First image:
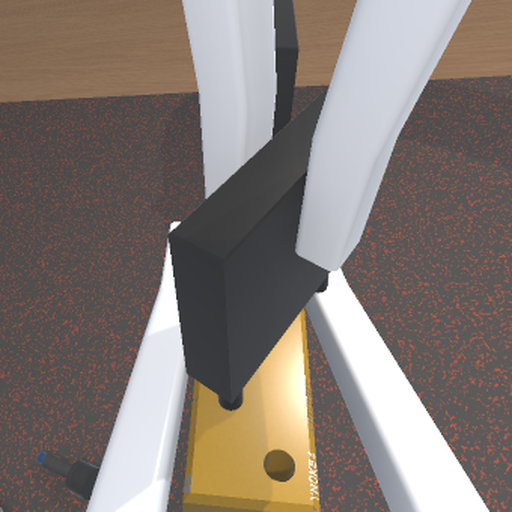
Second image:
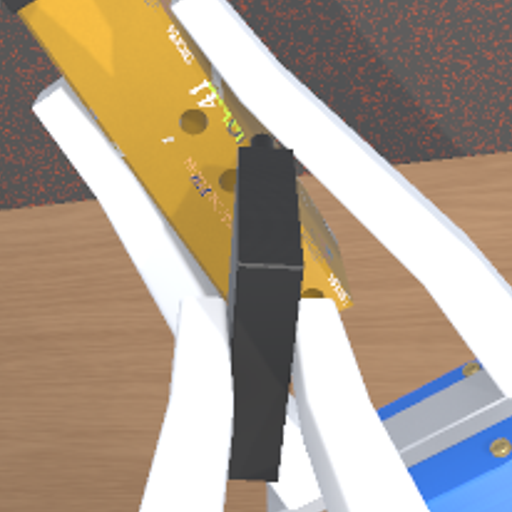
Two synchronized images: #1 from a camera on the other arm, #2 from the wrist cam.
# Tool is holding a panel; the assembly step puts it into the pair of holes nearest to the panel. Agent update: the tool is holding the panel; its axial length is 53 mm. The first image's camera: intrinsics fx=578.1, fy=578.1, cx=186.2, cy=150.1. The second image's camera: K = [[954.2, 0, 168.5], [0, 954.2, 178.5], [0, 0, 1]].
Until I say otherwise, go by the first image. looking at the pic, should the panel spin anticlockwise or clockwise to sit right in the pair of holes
anticlockwise

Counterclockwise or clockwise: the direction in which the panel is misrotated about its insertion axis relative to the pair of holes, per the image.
clockwise

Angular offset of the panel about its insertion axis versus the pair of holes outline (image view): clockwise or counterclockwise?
clockwise

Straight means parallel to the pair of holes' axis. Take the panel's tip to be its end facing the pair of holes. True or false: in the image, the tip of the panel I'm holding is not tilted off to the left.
True

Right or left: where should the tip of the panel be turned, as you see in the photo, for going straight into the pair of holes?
left

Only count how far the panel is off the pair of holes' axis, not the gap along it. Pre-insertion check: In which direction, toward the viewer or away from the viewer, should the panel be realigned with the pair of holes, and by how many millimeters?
Toward the viewer, 9 mm

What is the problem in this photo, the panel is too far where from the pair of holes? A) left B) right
A
